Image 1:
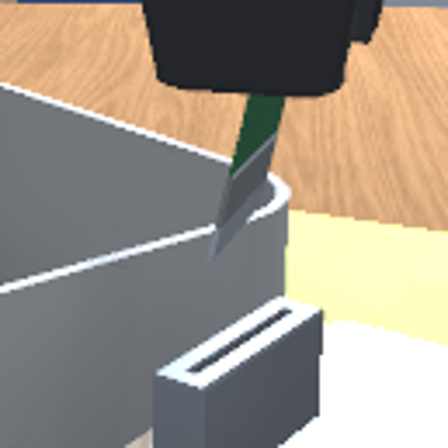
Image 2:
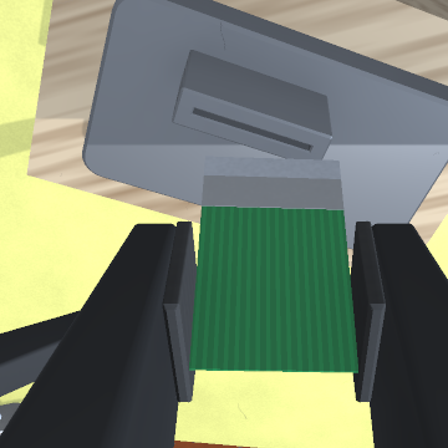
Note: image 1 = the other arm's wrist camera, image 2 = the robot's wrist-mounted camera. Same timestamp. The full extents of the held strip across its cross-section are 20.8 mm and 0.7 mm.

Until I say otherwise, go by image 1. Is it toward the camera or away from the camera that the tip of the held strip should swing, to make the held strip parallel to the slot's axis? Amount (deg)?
2° toward
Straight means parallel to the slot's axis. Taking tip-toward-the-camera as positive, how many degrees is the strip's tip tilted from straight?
-2 degrees
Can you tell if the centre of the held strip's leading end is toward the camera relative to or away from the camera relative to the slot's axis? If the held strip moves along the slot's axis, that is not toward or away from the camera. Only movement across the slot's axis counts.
away
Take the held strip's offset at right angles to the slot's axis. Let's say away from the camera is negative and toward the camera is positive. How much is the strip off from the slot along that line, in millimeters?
-3.7 mm
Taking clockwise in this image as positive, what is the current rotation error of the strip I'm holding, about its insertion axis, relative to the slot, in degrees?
-17°
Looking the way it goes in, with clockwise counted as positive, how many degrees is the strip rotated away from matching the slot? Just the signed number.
-17
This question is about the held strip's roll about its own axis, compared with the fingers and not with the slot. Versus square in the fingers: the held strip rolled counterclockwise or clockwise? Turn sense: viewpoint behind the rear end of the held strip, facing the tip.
clockwise
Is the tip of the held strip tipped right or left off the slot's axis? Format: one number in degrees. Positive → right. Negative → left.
-12
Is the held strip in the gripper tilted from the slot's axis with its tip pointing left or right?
left
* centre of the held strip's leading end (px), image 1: [234, 231]
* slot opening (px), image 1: [243, 338]
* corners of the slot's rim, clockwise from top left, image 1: [187, 370], [285, 308], [293, 310], [195, 373]
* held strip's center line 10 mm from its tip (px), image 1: [254, 152]
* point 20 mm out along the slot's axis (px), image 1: [246, 177]
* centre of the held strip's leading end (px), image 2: [272, 159]
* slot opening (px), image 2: [252, 130]
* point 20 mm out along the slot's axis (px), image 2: [249, 200]
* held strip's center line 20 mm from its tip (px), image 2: [273, 264]
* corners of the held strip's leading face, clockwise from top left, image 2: [206, 156], [337, 160], [337, 163], [207, 159]
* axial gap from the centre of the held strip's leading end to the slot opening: 12.2 mm
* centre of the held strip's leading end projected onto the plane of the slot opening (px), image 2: [272, 120]
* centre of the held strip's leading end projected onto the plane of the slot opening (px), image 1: [233, 325]
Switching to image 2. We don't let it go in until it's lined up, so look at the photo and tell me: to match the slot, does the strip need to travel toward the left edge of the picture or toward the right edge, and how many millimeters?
Toward the left edge, 3.3 mm
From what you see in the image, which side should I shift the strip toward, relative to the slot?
The left
